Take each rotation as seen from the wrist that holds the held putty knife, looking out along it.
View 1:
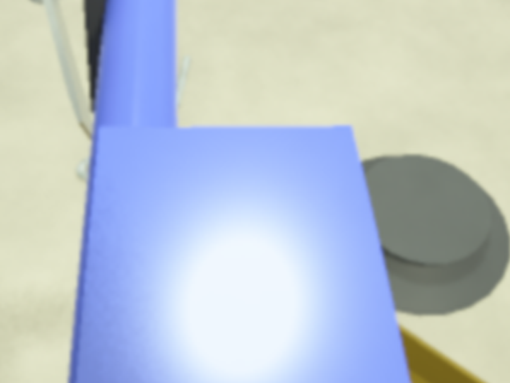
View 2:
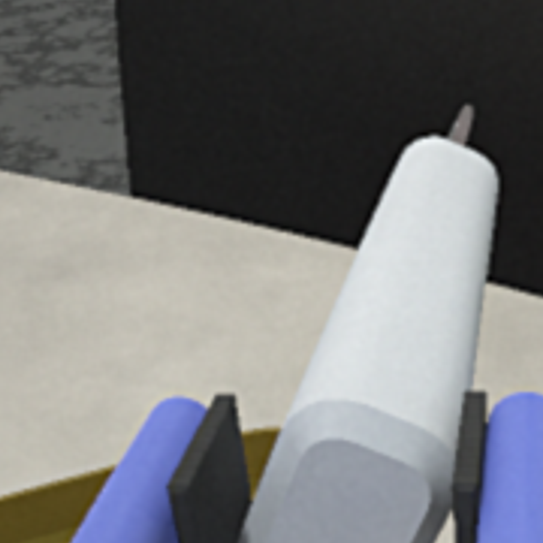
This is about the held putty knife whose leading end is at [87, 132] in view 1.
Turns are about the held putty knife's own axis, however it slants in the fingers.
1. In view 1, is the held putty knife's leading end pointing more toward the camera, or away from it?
toward
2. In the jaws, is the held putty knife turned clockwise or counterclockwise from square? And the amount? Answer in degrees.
clockwise, 25.8°
